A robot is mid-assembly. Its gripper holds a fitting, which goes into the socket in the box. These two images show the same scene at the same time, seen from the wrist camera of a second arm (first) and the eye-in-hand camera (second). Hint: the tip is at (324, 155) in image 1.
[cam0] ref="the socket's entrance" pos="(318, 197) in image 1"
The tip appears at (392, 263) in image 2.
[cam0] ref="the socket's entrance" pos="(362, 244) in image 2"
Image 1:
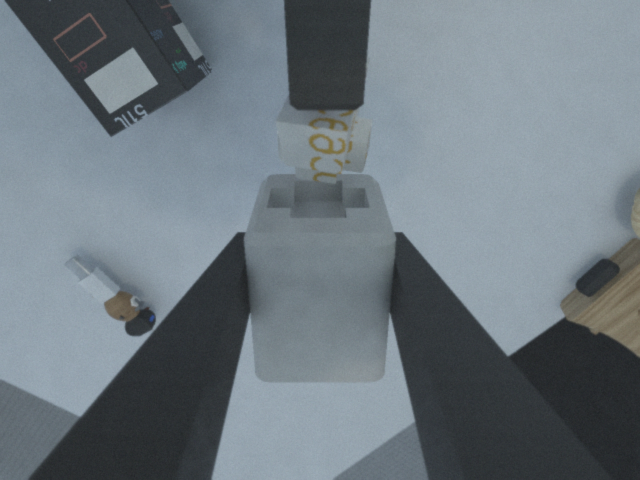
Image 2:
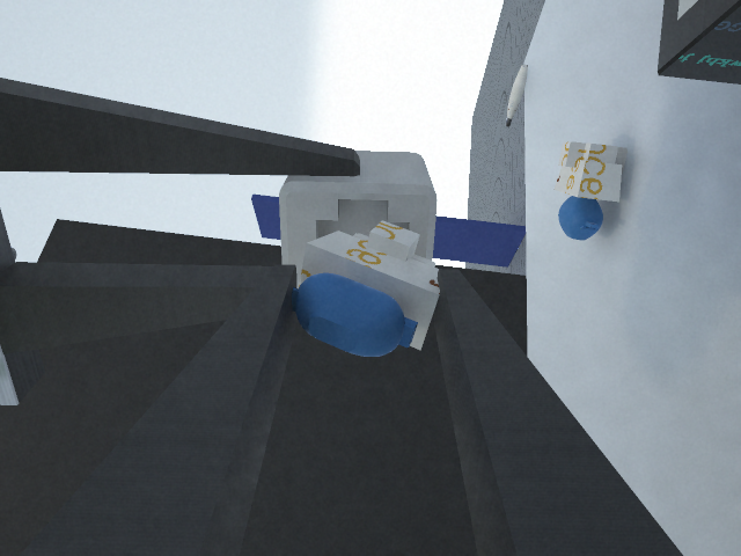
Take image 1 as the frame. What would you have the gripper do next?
Swing the fitting's back end 20.7° to the far side, pivoting on its tip. Roll it 11.9° counterclockwise, as seen from its back end. Shift the fitting 1.6 mm left and 7.8 mm to the near side. Then guide it straight in.

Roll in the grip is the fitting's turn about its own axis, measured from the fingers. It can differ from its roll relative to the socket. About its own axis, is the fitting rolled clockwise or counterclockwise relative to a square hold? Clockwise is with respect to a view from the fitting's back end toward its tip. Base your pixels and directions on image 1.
Clockwise
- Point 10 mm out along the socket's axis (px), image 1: (318, 158)
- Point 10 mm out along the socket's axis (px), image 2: (361, 259)
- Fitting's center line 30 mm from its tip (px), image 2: (345, 318)
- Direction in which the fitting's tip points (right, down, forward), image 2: [0.36, -0.41, 0.84]
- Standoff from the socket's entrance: 8.5 mm
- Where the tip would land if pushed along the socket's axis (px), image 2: (391, 250)
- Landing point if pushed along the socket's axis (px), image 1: (324, 186)

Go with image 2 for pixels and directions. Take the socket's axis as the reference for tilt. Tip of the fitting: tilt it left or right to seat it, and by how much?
Left by 20.7°

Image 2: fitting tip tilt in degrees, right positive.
20.7
